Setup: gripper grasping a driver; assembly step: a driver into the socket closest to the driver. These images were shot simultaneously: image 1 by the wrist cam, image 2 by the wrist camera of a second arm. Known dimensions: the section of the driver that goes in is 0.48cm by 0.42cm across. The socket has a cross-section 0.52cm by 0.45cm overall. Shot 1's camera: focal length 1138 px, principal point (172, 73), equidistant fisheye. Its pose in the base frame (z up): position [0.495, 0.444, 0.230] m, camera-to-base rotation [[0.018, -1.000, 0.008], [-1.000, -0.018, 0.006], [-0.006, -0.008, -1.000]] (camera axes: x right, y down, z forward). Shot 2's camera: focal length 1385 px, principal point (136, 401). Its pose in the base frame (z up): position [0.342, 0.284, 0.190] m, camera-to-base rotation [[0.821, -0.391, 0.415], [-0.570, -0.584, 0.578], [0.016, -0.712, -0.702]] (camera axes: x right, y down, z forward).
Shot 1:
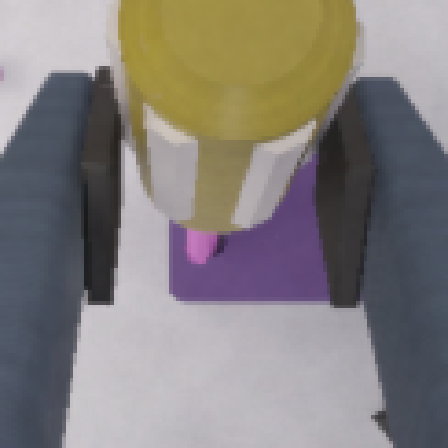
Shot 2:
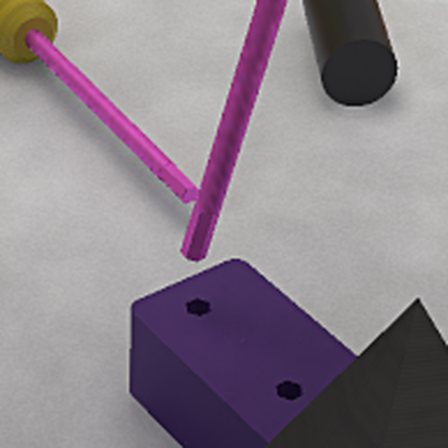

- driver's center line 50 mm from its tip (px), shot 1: (208, 202)
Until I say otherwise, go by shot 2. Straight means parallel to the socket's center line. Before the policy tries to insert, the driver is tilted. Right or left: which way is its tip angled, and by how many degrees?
Left, 13 degrees
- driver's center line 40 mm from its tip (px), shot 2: (256, 50)
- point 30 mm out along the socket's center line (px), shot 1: (218, 270)
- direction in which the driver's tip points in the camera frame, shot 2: [-0.24, 0.79, 0.56]
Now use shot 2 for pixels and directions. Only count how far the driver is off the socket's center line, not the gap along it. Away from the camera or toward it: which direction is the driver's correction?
Toward the camera.
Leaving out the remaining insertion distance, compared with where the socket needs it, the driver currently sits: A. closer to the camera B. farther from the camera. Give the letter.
B
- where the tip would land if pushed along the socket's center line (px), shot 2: (190, 299)
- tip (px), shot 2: (192, 255)
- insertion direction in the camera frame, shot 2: [-0.02, 0.71, 0.70]
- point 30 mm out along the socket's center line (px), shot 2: (206, 173)
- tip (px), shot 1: (199, 251)
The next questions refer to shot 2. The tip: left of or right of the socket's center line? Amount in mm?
left, 2 mm
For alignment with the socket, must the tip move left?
no
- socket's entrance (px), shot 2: (198, 307)
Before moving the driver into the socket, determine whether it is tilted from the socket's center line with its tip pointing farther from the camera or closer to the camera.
closer
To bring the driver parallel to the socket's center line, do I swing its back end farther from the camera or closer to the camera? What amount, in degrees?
closer, 10 degrees
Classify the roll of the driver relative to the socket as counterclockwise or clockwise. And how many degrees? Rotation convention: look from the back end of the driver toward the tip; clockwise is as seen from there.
Can't tell exactly from this view: probably between 8 degrees counterclockwise and 40 degrees counterclockwise. A closer look or another angle would help.
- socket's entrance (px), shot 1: (212, 243)
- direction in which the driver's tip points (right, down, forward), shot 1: [0.00, 0.29, 0.96]
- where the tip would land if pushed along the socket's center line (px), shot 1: (198, 243)
